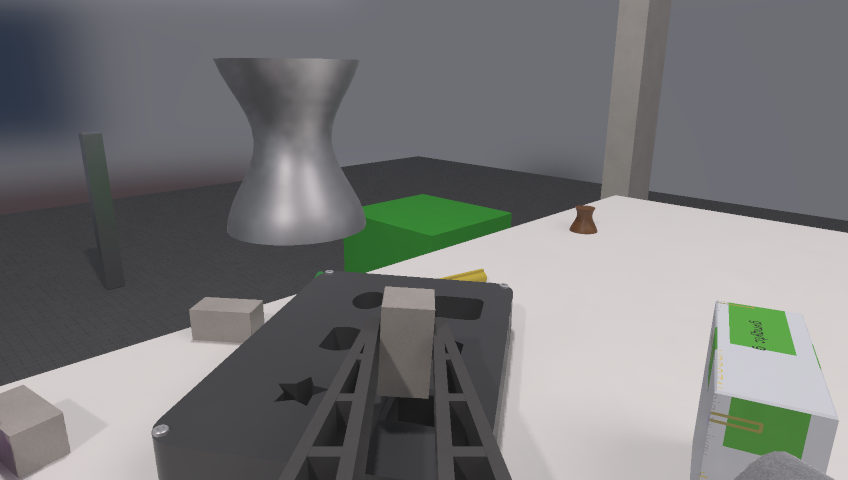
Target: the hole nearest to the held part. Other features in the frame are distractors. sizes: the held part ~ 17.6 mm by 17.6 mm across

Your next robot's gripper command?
Tilt the held part's tail end 3 degrees left, pivoting on its bottom. Twist it 11 degrees clockwise, as seen from its tail end. Move the held part 5.1 mm right and 0.9 mm toward the camera. Then push it straight in.

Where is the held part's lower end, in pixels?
(403, 384)

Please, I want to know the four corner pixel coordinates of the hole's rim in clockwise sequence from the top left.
(397, 387), (449, 393), (440, 424), (383, 417)

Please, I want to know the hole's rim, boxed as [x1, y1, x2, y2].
[383, 387, 449, 424]

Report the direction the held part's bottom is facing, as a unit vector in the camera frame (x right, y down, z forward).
[-0.06, 0.95, 0.30]

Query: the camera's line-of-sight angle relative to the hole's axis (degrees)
57 degrees

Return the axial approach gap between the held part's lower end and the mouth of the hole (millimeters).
8.1 mm

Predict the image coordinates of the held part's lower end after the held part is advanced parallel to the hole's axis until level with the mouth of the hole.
(403, 403)

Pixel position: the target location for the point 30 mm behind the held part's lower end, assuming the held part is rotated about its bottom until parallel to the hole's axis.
(403, 306)
